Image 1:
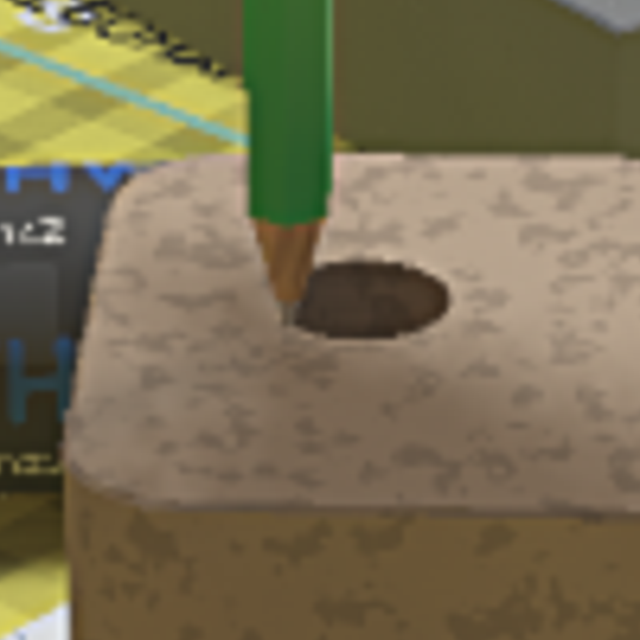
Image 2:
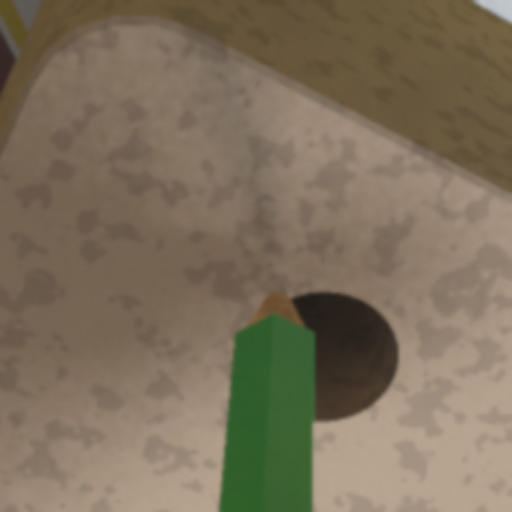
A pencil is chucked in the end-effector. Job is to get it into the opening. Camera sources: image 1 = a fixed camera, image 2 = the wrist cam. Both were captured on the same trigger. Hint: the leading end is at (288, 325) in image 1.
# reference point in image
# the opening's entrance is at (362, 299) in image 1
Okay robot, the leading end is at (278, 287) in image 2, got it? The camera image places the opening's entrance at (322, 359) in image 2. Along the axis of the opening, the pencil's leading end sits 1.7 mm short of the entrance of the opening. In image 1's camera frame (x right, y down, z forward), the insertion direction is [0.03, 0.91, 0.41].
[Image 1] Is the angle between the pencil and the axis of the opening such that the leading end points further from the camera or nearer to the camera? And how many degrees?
2° further
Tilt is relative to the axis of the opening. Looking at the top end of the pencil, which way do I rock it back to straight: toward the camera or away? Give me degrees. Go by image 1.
Away from the camera, 2°
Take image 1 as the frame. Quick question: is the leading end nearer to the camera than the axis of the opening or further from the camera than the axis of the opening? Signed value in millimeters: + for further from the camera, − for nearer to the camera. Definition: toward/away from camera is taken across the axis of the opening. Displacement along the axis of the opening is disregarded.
-8.5
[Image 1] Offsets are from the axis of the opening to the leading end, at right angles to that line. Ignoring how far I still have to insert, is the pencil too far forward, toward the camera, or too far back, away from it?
It's too far forward.
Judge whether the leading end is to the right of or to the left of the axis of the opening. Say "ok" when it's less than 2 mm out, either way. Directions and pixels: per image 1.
left
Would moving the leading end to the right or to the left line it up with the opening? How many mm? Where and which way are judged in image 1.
6.9 mm right
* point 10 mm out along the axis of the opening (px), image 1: (361, 203)
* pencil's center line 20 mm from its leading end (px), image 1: (288, 131)
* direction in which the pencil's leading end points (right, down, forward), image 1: [0.02, 0.90, 0.43]
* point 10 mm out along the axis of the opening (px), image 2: (325, 411)
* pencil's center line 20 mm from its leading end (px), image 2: (272, 395)
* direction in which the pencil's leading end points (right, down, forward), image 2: [0.03, -0.63, 0.77]
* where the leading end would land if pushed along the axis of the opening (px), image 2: (278, 278)
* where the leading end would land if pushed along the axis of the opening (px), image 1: (288, 342)
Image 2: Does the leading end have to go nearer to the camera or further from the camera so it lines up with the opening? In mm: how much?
10.0 mm further
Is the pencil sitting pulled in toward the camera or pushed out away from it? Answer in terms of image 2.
Pulled in toward the camera, 10.0 mm.
